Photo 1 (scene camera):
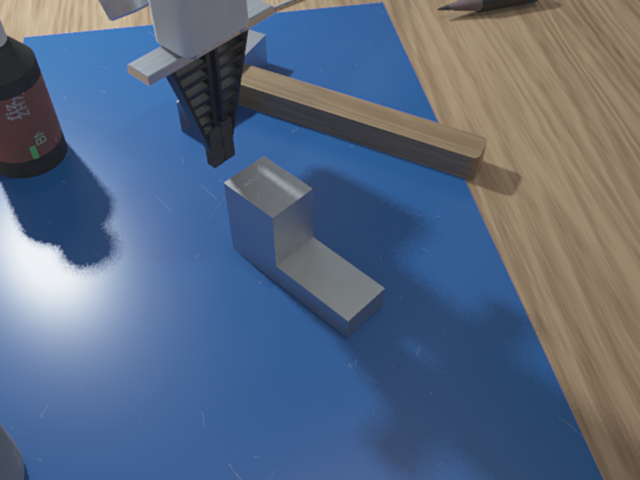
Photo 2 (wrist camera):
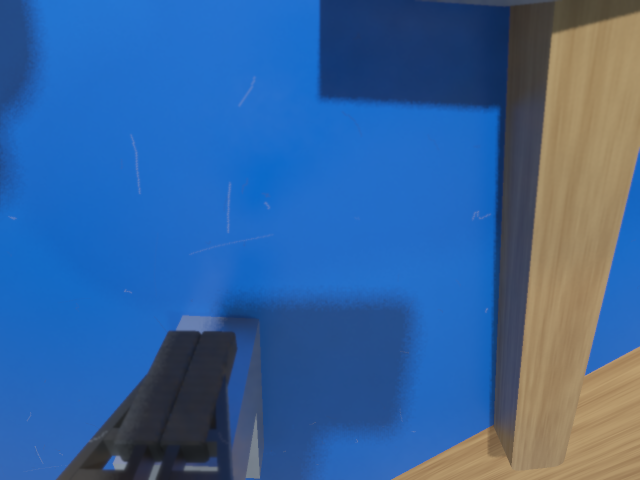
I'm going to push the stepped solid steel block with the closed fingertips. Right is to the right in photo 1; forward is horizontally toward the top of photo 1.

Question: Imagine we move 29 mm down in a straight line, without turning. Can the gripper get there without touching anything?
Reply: Yes
